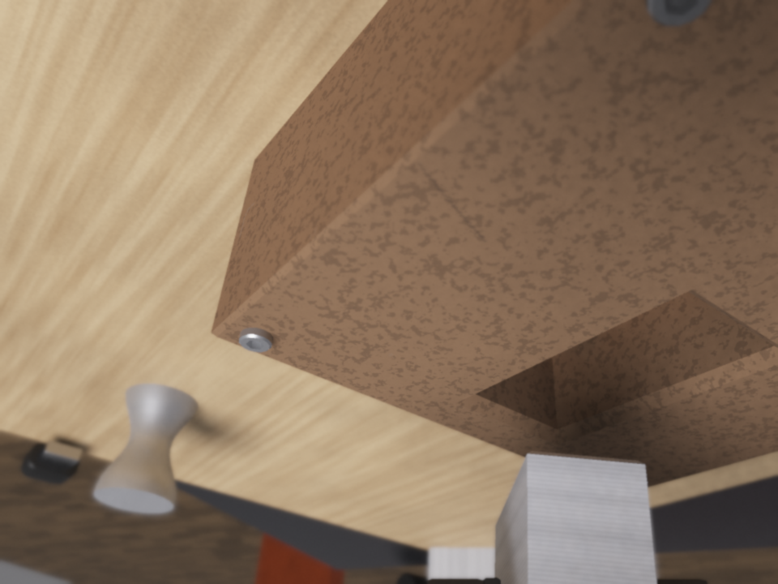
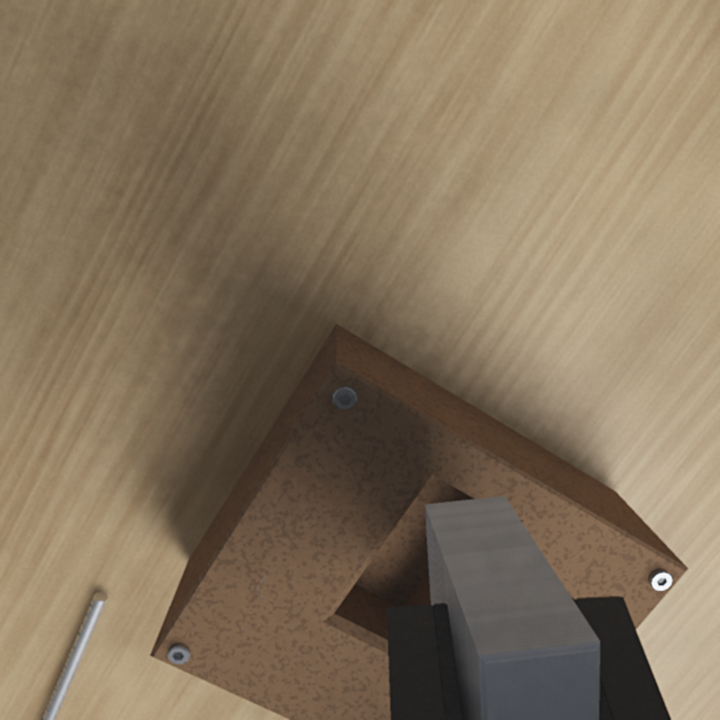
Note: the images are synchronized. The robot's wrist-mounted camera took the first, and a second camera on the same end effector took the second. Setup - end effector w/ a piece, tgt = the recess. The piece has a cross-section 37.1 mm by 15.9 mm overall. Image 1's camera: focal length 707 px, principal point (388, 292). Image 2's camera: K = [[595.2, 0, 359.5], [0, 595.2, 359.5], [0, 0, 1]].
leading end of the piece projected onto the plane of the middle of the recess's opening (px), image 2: (452, 537)
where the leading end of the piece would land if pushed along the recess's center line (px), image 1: (553, 402)
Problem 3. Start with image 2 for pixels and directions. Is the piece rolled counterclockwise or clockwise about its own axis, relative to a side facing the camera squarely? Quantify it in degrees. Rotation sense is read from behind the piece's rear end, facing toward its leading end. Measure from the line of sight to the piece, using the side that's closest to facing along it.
clockwise, 16.8°
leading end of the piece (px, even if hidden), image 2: (467, 581)
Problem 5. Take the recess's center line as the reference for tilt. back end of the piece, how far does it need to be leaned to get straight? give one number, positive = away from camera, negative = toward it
+1.6°
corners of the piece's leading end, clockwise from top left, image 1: (531, 450), (637, 460), (580, 528), (499, 520)
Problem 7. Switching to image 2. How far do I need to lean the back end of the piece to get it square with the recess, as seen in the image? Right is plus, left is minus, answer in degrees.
-1.9°
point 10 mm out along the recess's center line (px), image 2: (427, 599)
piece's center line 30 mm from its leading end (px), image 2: (513, 695)
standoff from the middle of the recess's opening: 16.2 mm
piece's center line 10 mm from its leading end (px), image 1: (561, 560)
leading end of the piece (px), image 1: (559, 494)
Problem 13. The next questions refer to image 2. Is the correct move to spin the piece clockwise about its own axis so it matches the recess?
yes
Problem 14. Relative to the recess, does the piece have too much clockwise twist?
No.
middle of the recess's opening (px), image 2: (421, 571)
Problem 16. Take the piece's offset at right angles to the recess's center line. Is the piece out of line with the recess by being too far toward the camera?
Yes
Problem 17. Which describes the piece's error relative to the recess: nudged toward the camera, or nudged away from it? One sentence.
It's nudged toward the camera.
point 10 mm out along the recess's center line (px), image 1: (618, 440)
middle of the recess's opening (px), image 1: (611, 382)
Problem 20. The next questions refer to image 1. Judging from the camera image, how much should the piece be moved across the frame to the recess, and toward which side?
9.7 mm toward the right
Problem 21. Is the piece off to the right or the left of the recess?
It's off to the left.
